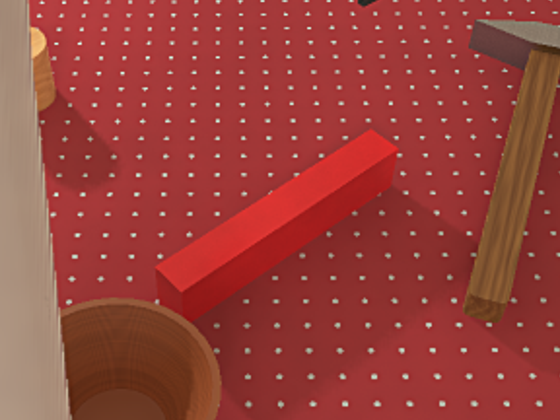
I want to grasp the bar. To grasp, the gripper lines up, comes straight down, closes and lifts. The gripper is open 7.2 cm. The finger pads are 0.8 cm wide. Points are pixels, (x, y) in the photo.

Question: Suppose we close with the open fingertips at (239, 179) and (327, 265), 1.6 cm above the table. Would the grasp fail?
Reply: No
